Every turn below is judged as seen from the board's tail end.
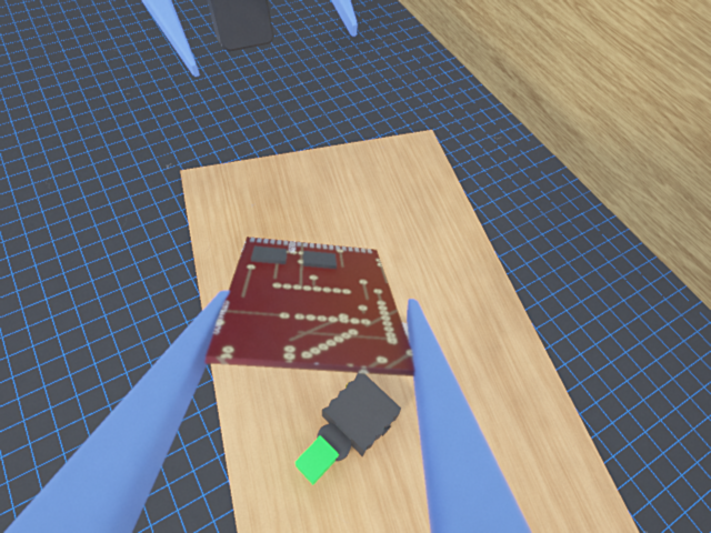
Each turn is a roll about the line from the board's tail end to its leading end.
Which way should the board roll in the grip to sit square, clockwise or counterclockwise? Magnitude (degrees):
6° counterclockwise
